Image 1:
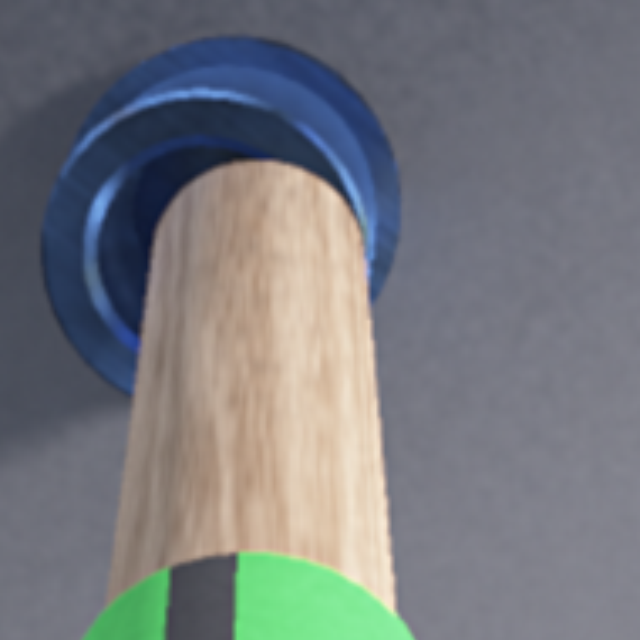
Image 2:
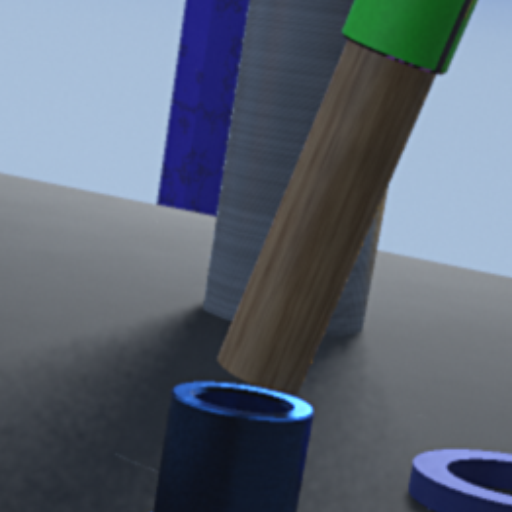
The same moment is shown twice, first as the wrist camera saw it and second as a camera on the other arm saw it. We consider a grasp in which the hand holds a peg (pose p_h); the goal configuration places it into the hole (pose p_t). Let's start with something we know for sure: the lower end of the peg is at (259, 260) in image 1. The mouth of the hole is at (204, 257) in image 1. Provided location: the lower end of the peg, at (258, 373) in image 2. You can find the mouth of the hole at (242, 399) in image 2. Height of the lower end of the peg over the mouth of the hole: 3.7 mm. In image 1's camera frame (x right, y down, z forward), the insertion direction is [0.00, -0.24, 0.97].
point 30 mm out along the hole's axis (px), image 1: (155, 343)
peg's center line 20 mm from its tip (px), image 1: (256, 393)
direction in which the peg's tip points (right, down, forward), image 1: [-0.05, -0.46, 0.88]
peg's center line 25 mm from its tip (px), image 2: (320, 226)
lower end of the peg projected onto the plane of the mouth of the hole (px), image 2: (254, 396)
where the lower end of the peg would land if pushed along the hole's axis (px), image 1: (262, 252)

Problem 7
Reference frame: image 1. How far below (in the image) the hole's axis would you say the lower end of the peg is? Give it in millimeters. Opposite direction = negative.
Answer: 0

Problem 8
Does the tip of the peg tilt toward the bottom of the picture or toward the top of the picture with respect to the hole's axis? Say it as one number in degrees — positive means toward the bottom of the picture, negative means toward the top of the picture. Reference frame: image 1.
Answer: -13.6

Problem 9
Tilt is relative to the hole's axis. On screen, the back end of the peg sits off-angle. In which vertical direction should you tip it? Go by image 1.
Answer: Up

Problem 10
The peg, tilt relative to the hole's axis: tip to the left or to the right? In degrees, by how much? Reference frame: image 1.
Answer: 3.0 degrees left
